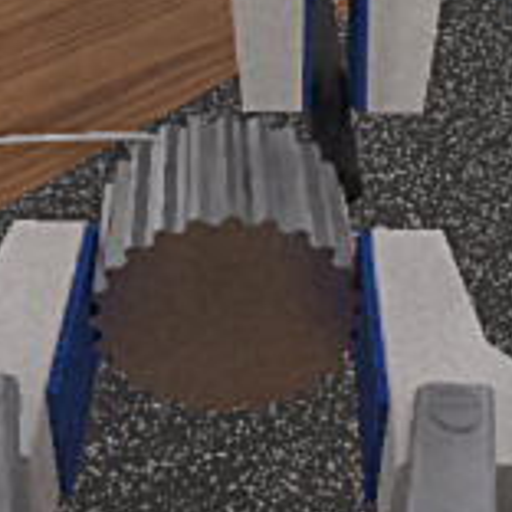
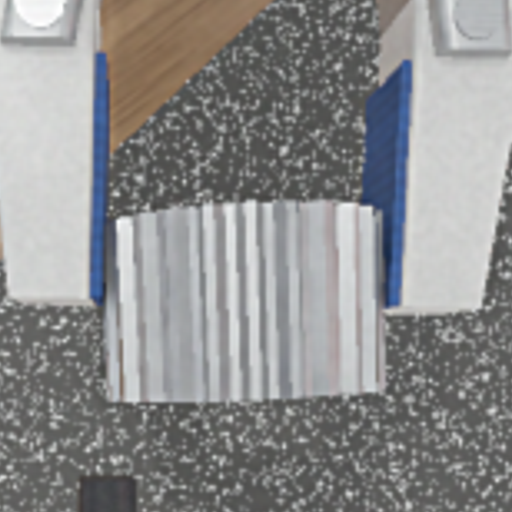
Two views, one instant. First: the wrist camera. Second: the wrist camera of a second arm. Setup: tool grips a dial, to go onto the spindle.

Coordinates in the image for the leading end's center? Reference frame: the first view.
(224, 213)

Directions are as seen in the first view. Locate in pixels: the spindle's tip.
(338, 189)

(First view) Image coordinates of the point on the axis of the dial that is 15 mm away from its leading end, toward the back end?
(227, 303)

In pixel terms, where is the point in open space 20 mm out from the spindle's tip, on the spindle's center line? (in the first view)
(352, 299)

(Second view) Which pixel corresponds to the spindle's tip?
(107, 477)

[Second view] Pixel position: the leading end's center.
(244, 394)

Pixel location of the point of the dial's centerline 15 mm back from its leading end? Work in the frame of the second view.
(239, 249)

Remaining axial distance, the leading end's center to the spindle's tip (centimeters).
0.93 cm

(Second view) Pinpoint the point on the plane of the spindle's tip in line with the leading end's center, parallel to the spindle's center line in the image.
(243, 480)

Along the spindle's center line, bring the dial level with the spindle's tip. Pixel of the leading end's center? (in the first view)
(225, 166)

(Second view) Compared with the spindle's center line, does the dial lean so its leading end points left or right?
right

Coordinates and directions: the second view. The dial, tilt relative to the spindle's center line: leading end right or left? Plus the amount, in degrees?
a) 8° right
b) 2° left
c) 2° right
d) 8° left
c

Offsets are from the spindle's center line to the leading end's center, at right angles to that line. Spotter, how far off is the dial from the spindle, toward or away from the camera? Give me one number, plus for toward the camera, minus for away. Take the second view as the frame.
+3.0 mm

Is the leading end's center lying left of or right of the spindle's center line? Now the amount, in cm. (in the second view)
right, 1.48 cm

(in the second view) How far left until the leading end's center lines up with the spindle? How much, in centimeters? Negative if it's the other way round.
1.48
